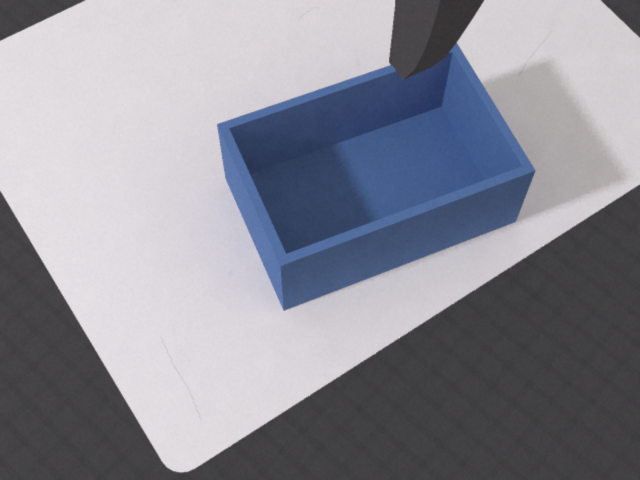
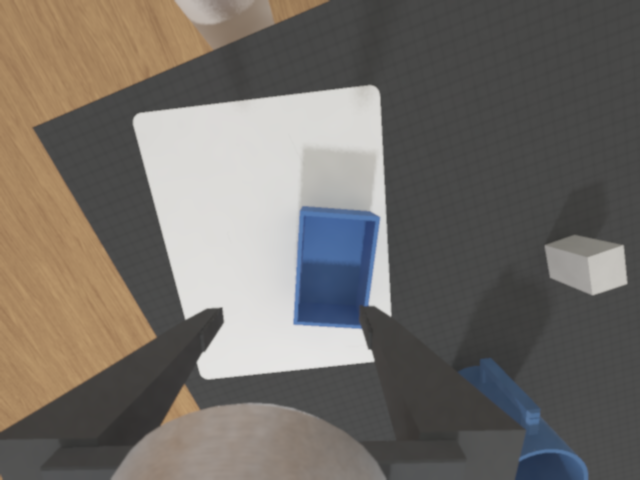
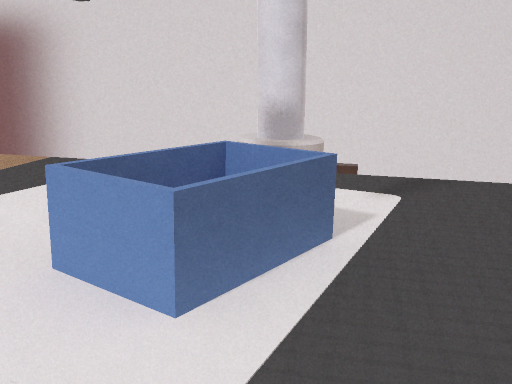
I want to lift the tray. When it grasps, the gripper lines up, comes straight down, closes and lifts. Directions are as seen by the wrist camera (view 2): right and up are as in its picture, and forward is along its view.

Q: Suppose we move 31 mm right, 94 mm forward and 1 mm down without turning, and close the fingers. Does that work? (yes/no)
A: yes

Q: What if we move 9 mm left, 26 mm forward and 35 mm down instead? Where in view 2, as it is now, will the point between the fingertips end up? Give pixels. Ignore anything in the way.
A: (284, 350)

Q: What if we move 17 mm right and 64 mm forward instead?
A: (318, 292)
